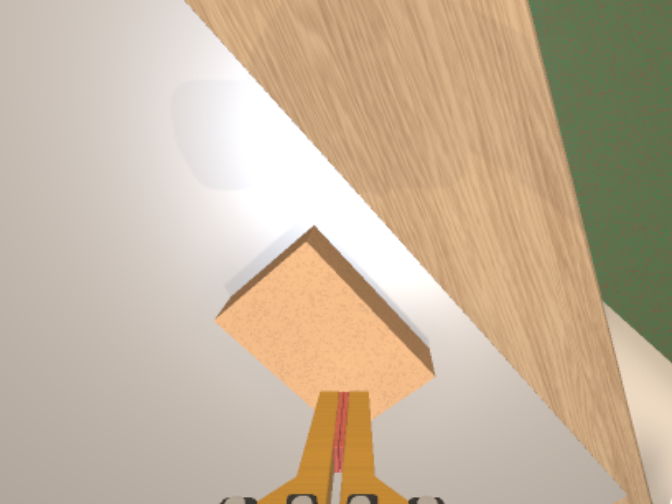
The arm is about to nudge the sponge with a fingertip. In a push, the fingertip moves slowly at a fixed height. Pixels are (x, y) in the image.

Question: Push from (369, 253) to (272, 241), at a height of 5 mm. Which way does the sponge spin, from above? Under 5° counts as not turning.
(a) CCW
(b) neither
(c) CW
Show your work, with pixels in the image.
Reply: In the image, it goes mostly left.
The center of mass is at (330, 335). Projected to the push's height, it's at (331, 327).
The push's line passes above the center of mass.
Pushing left, above the center of mass, turns it counterclockwise.
Answer: a
